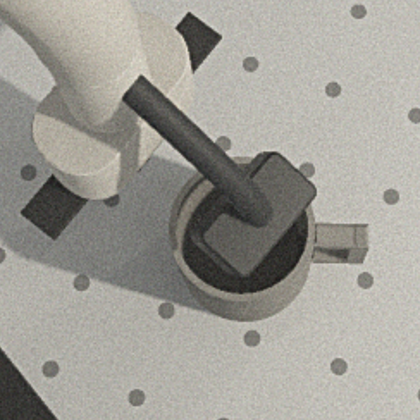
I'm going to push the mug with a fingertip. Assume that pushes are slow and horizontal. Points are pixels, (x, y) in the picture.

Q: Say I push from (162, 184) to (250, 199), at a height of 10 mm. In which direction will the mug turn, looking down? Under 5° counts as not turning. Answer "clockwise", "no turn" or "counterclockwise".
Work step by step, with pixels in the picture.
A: In the picture, it goes mostly right.
The center of mass is at (255, 245). Projected to the push's height, it's at (256, 253).
The push's line passes above the center of mass.
Pushing right, above the center of mass, turns it clockwise.
Answer: clockwise
